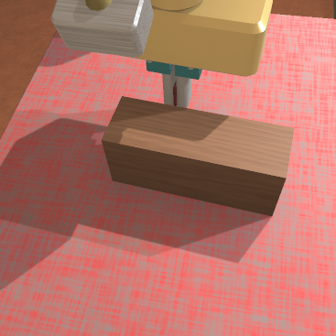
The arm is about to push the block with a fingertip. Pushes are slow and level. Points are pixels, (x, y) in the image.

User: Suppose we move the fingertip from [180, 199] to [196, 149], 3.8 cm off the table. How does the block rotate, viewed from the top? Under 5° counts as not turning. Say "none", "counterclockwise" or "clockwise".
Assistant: none
